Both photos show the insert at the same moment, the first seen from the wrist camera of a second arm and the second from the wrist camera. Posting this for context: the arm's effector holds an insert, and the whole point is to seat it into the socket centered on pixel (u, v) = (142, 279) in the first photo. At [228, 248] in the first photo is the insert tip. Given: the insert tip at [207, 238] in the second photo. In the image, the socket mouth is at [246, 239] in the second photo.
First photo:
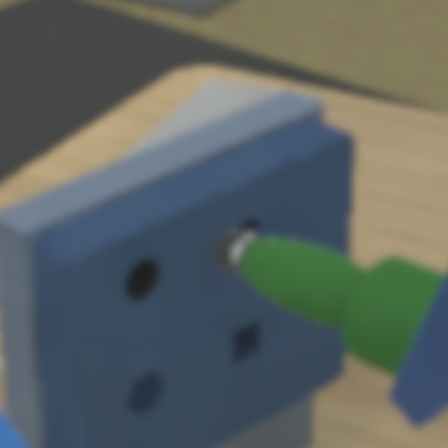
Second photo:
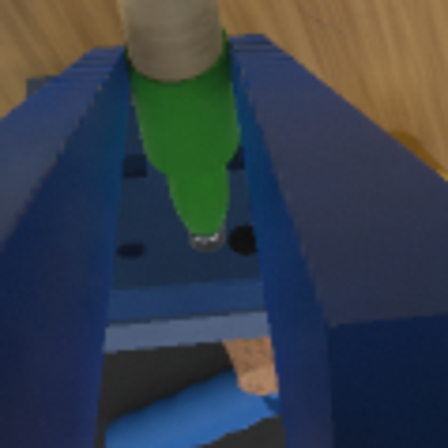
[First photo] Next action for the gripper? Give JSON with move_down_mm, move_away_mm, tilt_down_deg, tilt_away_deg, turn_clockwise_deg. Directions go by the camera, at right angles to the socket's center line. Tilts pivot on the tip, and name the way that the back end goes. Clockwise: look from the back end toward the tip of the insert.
{"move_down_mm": 10.3, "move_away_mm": -0.9, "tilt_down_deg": 3, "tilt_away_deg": 0, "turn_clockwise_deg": 0}
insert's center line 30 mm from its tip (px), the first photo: [388, 312]
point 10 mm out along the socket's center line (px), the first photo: [186, 303]
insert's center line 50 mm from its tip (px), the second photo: [176, 48]
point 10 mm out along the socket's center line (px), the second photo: [244, 208]
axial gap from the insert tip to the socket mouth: 11.4 mm
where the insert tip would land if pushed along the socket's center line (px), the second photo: [211, 274]
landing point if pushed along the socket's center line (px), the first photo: [177, 223]
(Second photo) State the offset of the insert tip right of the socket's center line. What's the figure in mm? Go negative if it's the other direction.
-7.3
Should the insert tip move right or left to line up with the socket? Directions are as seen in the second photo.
right
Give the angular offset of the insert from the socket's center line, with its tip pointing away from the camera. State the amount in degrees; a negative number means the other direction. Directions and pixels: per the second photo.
3
